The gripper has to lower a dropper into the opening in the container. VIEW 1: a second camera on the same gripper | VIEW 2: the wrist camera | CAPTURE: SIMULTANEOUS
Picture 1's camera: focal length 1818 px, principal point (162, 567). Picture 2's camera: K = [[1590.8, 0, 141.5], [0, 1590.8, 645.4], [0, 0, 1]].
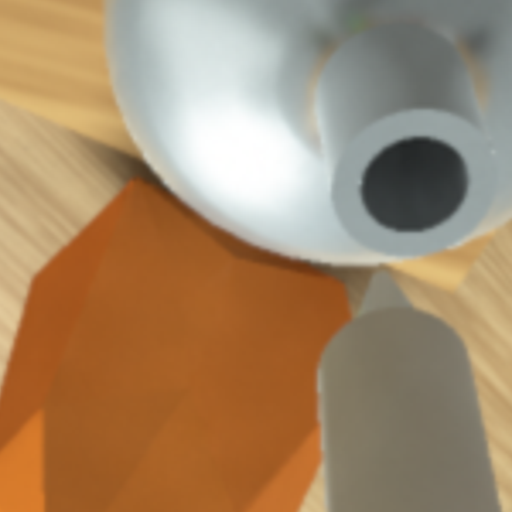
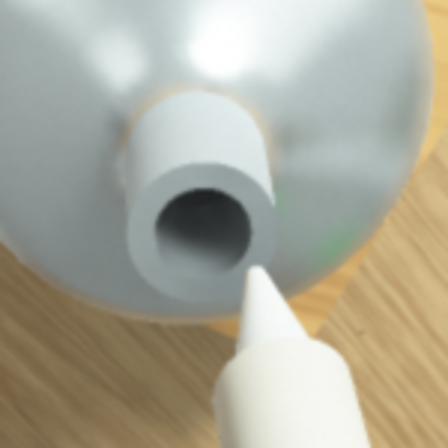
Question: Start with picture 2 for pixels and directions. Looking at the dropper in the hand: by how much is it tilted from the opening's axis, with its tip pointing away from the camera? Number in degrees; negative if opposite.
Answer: -8
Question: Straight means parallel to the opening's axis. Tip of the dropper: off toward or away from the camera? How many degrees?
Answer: Toward, 8°
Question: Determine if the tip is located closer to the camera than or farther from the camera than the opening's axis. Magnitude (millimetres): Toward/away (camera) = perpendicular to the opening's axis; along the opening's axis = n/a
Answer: 1.6 mm closer
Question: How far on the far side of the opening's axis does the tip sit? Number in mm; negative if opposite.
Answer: -1.6
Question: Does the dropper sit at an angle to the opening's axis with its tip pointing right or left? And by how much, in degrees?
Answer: 2° left
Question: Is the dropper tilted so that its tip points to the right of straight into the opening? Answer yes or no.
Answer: no
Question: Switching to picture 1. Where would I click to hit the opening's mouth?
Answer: (414, 185)
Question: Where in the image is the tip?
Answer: (381, 280)
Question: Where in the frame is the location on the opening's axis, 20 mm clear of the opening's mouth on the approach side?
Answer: (440, 290)
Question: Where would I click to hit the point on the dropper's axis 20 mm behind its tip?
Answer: (394, 375)
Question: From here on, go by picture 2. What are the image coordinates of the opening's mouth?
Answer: (202, 234)
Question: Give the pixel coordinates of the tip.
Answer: (255, 274)
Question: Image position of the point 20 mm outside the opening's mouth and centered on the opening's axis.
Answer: (212, 321)
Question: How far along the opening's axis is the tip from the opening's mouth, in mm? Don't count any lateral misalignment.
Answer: 14.4 mm
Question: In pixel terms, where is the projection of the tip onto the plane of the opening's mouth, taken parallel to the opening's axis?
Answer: (245, 214)
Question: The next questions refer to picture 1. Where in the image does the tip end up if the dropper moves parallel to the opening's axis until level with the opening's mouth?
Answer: (366, 206)
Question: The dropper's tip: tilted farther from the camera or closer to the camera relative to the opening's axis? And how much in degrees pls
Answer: 8° farther
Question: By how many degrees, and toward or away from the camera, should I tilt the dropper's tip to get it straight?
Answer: 8 degrees, toward the camera.
